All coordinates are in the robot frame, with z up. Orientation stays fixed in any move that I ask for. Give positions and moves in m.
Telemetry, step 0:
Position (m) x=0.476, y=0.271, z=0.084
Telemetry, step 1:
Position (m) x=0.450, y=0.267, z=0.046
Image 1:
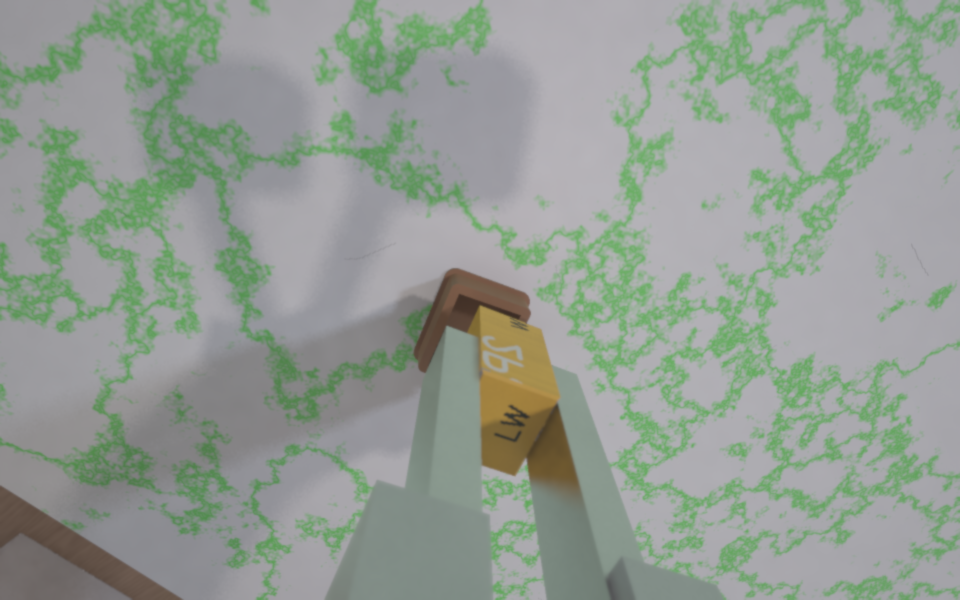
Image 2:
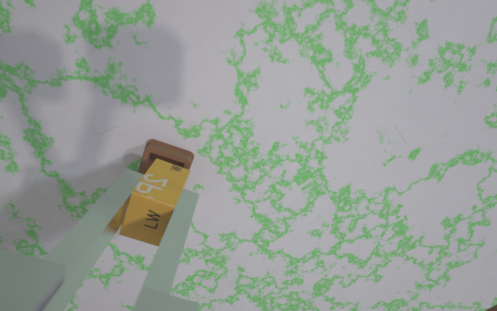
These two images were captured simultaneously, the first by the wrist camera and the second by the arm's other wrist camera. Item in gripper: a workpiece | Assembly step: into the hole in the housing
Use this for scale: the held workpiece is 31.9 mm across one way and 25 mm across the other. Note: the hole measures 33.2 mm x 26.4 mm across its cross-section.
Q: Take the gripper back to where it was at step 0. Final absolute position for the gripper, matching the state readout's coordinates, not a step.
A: x=0.476, y=0.271, z=0.084

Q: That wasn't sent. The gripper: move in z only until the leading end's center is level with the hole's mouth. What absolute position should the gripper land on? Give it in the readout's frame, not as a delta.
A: x=0.450, y=0.267, z=0.036
